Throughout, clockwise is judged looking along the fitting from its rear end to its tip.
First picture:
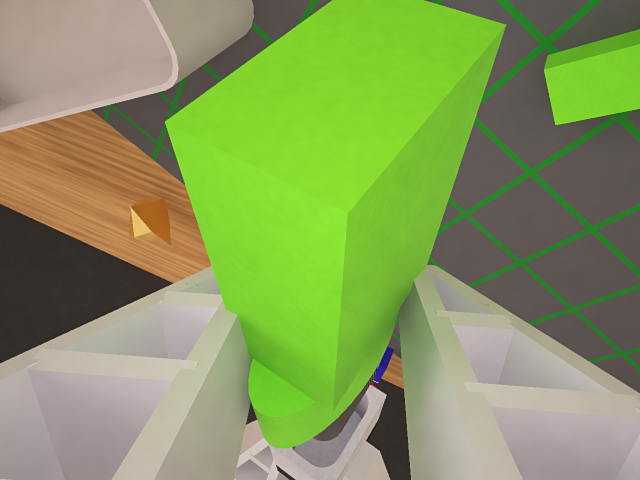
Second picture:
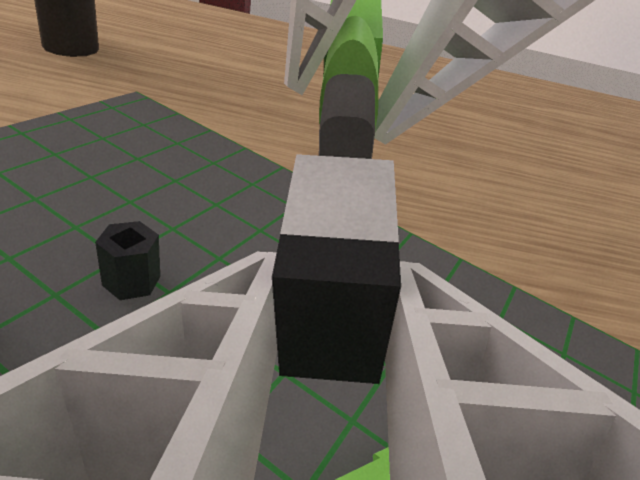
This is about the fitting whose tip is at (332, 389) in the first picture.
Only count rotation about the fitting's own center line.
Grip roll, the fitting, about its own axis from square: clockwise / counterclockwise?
clockwise
